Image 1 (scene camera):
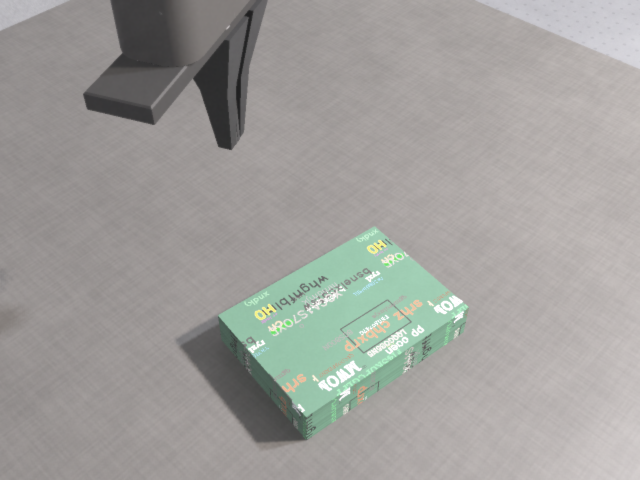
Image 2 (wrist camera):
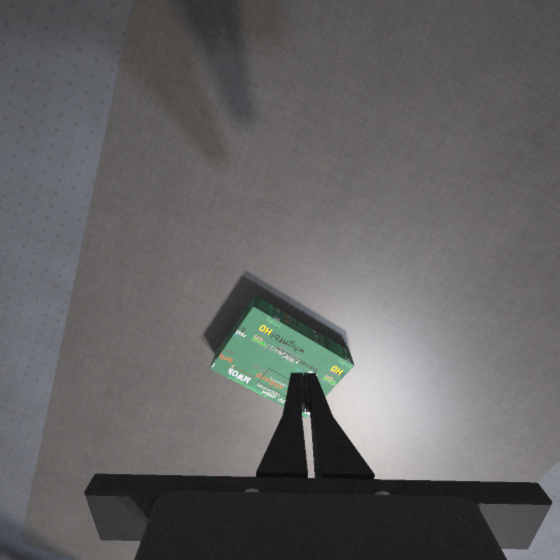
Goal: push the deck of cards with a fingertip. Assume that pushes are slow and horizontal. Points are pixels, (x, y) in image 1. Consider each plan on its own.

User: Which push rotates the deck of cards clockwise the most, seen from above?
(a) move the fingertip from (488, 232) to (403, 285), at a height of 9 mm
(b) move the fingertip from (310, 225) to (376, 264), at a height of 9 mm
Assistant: (b)
